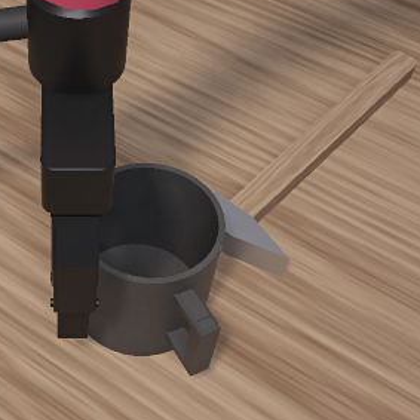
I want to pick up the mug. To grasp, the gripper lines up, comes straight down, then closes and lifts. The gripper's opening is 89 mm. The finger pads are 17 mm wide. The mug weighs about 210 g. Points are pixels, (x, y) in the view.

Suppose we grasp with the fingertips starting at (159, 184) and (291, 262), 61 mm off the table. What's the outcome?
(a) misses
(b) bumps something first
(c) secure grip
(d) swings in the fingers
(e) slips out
b
